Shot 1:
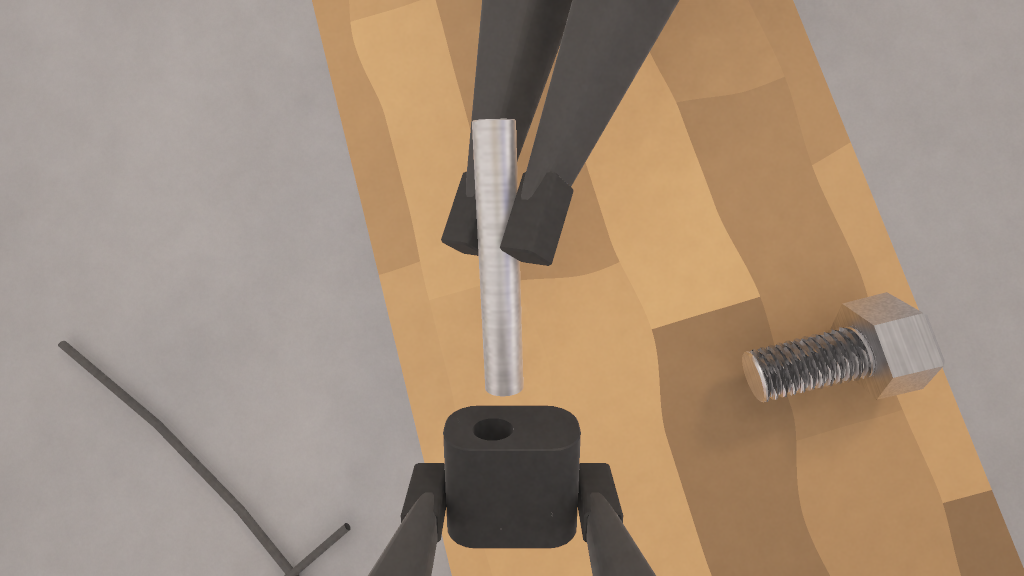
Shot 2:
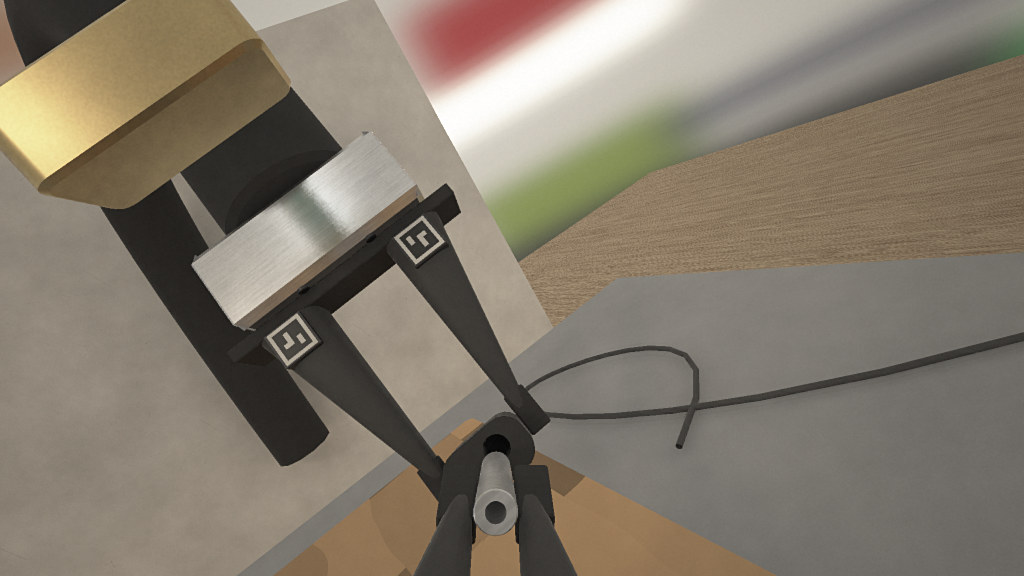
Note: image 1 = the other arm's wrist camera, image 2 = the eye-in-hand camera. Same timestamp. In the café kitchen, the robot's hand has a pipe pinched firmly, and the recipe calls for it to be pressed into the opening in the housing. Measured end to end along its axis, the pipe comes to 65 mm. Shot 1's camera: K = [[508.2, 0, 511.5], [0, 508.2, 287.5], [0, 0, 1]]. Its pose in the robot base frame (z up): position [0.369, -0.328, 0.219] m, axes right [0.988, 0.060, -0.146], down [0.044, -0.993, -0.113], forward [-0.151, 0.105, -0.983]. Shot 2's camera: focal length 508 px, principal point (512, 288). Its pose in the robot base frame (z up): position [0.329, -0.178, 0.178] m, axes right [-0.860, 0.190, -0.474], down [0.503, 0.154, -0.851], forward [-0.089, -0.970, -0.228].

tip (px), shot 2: (495, 466)
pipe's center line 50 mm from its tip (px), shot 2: (495, 497)
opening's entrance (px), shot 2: (496, 448)
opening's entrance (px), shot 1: (492, 429)
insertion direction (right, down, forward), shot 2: [0.01, 0.18, 0.98]
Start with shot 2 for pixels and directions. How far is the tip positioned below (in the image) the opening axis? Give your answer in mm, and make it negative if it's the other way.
4.7
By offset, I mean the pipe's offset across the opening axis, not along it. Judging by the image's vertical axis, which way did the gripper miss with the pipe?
Down
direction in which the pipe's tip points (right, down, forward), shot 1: [0.03, 0.96, 0.26]
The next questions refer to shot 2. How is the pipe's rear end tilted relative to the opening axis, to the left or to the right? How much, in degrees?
right, 2 degrees
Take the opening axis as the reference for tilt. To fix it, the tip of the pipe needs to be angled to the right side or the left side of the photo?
It needs to be angled to the right side.
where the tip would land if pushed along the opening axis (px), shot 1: (504, 421)
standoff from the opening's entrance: 9.8 mm
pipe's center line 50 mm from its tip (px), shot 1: (496, 188)
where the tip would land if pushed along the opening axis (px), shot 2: (496, 462)
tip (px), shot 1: (504, 387)
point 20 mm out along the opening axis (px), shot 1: (492, 356)
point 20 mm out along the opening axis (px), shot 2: (494, 456)
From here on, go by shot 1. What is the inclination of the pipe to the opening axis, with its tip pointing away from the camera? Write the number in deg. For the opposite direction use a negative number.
-1
